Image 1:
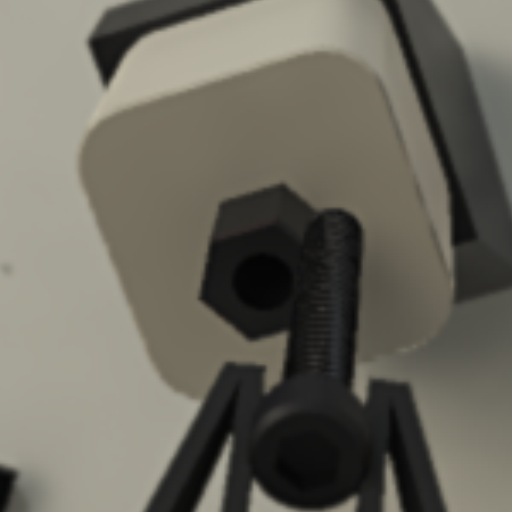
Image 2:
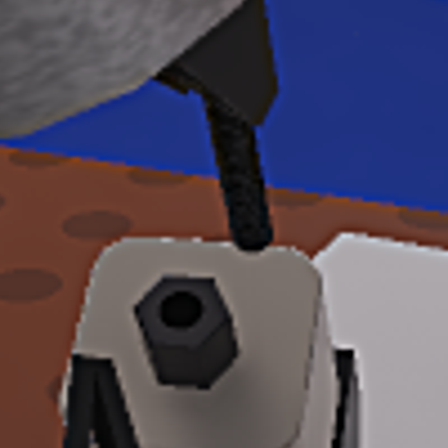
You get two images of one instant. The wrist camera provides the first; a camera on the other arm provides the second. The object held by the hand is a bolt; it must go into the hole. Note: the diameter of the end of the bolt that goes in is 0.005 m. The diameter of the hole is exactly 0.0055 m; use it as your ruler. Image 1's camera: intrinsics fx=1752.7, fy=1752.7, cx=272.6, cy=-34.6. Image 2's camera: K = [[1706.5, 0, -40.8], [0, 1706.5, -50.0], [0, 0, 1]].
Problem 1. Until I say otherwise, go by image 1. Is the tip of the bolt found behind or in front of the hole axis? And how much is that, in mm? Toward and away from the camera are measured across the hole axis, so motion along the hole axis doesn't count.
8.9 mm in front

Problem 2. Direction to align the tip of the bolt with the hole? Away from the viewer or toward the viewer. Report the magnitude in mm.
8.9 mm away
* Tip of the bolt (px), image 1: (334, 234)
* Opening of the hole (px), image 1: (263, 282)
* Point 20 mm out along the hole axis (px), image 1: (241, 391)
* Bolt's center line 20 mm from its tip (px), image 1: (321, 345)
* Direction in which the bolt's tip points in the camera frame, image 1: [0.08, -0.25, 0.97]
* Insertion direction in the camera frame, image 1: [0.08, -0.24, 0.97]
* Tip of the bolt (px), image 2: (252, 237)
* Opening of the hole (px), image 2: (180, 310)
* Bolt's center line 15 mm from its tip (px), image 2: (236, 155)
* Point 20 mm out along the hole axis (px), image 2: (155, 206)
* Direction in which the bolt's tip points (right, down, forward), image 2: [0.23, 0.72, 0.65]
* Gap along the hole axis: 8.1 mm
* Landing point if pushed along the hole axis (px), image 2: (260, 278)
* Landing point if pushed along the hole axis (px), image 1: (338, 197)
